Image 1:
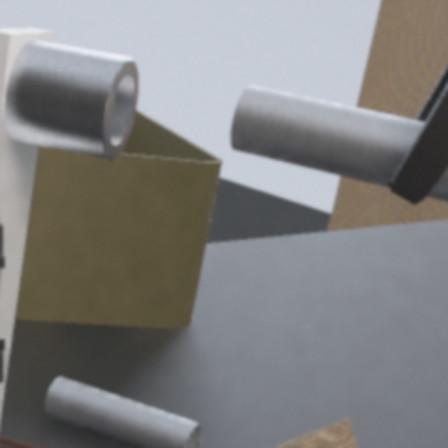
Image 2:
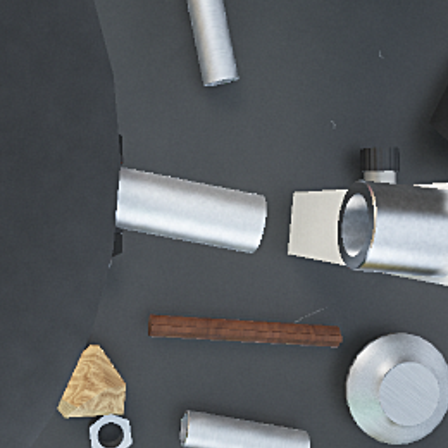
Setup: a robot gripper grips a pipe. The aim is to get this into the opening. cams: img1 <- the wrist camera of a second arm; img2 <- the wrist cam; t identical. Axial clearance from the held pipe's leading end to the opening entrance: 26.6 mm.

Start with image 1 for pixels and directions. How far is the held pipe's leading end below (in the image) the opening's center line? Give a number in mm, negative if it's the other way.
-3
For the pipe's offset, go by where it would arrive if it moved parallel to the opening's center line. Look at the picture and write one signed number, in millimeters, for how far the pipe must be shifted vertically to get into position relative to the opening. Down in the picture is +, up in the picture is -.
+3 mm
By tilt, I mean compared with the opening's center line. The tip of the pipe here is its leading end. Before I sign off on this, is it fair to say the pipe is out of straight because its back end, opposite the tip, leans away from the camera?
No
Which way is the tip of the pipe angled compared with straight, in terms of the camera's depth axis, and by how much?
Away from the camera, 5.4°
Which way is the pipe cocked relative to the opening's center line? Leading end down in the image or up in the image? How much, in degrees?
Up, 1.9°
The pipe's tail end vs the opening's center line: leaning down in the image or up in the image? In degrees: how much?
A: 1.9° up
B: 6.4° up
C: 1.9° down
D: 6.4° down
C
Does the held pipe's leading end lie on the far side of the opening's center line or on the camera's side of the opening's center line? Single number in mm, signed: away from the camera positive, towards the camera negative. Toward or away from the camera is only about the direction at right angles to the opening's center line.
2
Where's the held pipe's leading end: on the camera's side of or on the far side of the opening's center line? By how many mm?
Far side, 2 mm
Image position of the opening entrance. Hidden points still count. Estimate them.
[122, 110]
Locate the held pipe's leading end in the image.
[242, 117]
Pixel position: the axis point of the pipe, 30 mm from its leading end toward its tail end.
[378, 149]
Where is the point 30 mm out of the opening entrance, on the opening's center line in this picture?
[252, 135]
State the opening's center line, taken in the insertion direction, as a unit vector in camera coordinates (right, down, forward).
[-0.92, -0.25, 0.30]
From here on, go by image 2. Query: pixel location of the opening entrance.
[354, 224]
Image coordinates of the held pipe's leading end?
[256, 224]
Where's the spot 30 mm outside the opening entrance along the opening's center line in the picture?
[241, 213]
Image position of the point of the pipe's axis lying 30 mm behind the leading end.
[137, 200]
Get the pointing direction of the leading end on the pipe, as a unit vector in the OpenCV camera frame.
[0.97, 0.19, 0.11]
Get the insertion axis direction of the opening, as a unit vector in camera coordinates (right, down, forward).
[0.99, 0.10, 0.14]
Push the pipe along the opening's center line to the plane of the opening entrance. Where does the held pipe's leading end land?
[358, 234]
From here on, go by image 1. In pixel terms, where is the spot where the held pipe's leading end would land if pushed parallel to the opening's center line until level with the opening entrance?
[127, 95]
